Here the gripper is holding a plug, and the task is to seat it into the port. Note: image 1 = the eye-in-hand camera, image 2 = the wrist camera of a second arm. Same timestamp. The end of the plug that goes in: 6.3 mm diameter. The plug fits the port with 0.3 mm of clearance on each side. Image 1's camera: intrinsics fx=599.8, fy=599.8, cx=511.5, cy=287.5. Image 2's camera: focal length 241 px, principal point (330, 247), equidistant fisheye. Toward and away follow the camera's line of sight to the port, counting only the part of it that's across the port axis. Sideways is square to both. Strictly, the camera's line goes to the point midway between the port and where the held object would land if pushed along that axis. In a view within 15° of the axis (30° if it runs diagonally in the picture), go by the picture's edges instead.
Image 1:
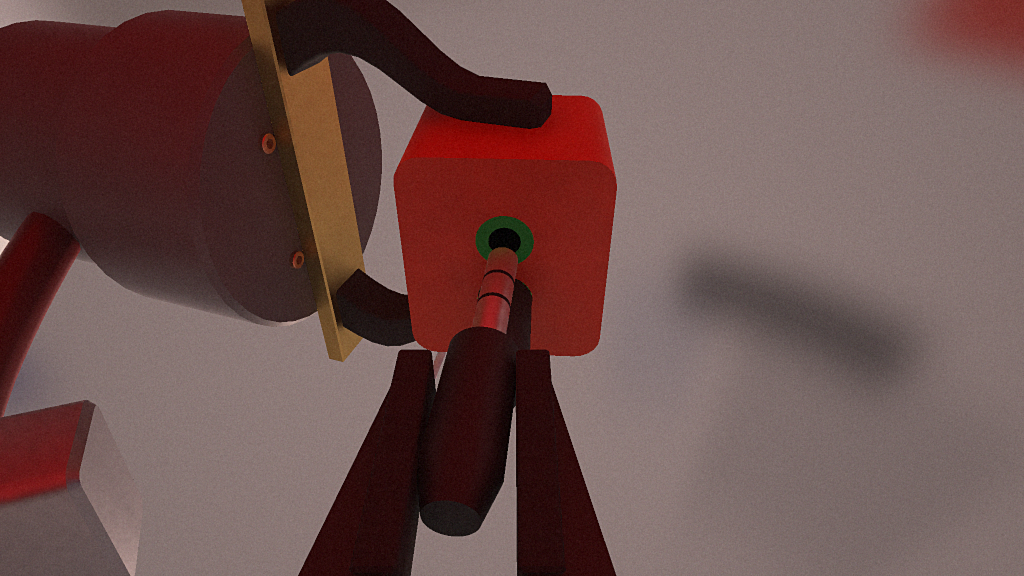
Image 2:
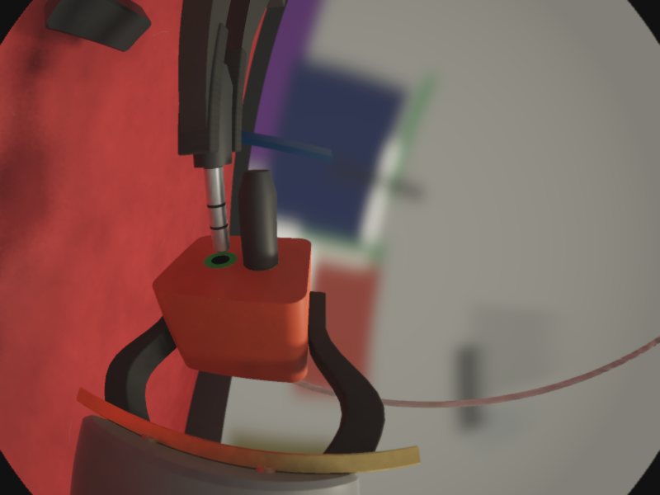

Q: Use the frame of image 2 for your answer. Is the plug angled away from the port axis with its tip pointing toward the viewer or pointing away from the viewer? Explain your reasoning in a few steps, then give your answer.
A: If it were straight, the plug would be seen about 66° from end-on
It's seen about 63° from end-on
Its back end leans 66 - 63 = 3° toward the viewer, so its tip points away from the viewer
=> Away
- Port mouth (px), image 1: (504, 241)
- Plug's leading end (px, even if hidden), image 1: (503, 257)
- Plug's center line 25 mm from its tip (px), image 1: (487, 335)
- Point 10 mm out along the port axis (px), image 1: (501, 267)
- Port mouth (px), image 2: (220, 259)
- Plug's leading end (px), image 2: (222, 249)
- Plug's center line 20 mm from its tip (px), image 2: (215, 194)
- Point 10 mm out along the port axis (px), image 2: (216, 234)
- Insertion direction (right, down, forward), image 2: [-0.06, 0.91, 0.42]
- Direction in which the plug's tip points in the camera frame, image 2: [-0.06, 0.88, 0.46]
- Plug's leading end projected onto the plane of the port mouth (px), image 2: (223, 259)
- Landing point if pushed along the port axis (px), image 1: (504, 247)
